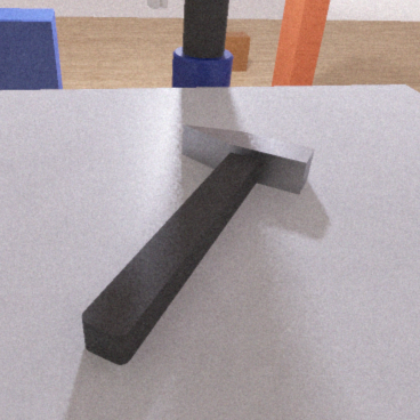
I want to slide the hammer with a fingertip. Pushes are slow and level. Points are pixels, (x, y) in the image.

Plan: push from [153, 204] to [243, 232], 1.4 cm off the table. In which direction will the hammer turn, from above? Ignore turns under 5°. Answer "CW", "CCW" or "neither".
CCW
